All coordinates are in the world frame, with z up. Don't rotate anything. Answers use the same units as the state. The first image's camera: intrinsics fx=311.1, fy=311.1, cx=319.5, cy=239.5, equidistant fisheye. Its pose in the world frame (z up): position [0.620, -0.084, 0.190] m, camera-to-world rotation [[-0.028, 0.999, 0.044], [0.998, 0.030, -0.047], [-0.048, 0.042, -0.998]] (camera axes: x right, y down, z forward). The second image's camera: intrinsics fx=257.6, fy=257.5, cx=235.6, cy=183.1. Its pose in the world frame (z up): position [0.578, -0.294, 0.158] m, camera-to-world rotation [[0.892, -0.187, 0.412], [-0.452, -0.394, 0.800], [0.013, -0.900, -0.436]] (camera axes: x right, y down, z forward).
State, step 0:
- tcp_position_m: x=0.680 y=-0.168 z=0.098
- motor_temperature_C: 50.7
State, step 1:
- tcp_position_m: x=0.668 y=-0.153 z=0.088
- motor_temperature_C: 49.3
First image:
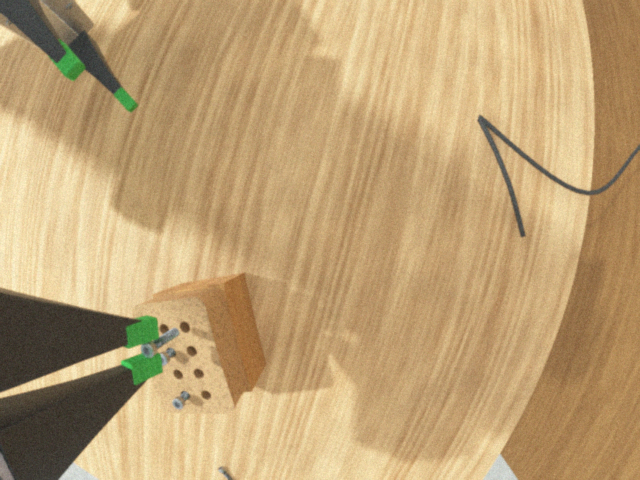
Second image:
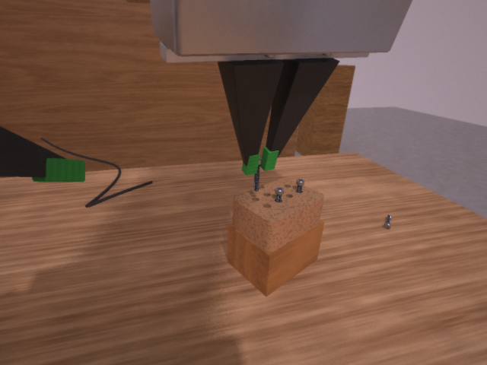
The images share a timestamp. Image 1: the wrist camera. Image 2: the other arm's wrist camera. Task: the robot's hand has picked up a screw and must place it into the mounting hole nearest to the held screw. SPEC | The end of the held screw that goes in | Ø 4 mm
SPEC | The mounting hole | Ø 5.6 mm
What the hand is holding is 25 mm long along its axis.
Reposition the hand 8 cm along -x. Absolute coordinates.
x=0.588 y=-0.153 z=0.088

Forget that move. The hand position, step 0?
x=0.680 y=-0.168 z=0.098

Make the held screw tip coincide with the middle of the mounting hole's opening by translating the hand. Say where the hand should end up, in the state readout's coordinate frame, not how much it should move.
x=0.668 y=-0.152 z=0.080
